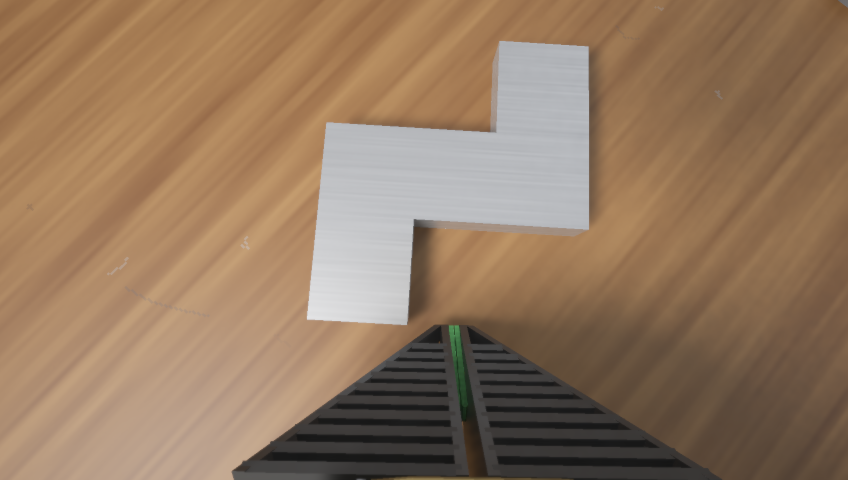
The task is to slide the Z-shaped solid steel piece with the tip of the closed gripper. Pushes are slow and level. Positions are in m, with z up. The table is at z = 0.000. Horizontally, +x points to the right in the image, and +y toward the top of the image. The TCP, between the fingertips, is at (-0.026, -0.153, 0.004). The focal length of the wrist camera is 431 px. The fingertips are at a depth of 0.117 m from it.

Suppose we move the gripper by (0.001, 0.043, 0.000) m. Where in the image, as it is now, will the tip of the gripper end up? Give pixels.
(455, 178)

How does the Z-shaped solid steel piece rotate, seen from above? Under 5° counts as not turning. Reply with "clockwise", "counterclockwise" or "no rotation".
no rotation

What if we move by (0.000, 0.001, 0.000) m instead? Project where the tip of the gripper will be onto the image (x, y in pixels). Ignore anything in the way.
(453, 327)
